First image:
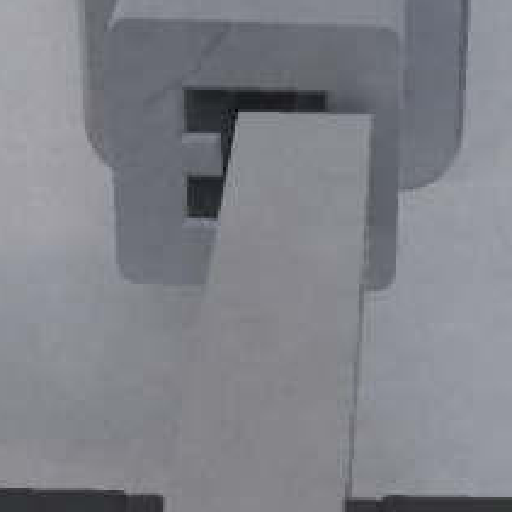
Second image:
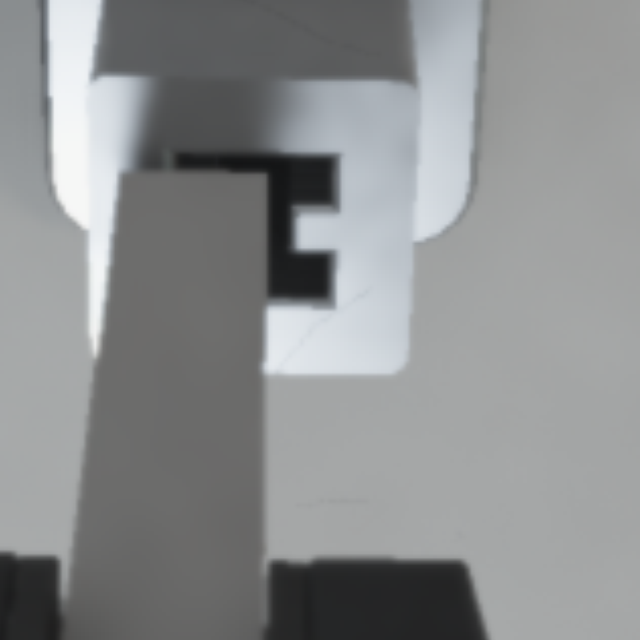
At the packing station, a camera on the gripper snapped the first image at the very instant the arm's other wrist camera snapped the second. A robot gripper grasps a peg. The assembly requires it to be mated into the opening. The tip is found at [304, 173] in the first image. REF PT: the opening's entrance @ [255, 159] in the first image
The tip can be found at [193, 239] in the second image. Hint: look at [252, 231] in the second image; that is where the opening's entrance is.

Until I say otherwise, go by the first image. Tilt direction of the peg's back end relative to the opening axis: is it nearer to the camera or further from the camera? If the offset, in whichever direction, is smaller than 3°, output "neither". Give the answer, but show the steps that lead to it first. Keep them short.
Tip at [304, 173]
50 mm back along its center line: [270, 454]
If it were straight, that would be at [270, 454]
The difference has a component of 0.0 px further from the camera
At about 11.05 px/mm, that's 0.0 / 11.05 = 0.0 mm
Its back end leans asin(0.0 / 50) = 0° that way
Answer: neither
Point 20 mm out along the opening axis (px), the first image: [239, 256]
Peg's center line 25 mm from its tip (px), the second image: [184, 387]
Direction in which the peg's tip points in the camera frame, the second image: [-0.01, -0.58, 0.81]
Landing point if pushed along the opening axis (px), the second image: [194, 227]
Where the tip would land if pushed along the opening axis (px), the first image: [306, 163]

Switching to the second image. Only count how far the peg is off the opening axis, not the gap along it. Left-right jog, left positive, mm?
-4.9 mm

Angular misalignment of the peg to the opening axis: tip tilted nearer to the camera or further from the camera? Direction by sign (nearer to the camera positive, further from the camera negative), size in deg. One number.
0
